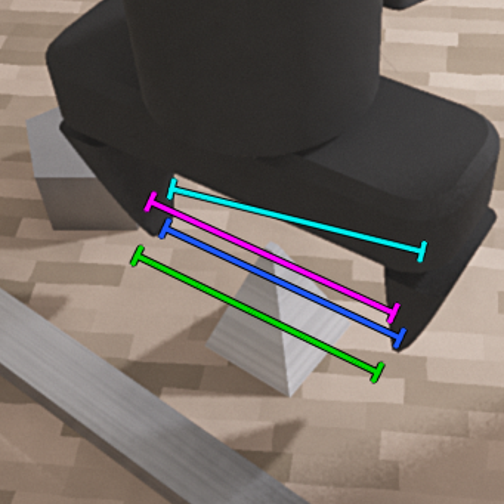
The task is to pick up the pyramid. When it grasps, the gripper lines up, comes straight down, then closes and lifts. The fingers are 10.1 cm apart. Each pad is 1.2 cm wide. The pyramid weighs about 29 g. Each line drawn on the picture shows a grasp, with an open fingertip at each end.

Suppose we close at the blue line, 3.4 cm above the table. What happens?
It's held firmly, and lifts cleanly.
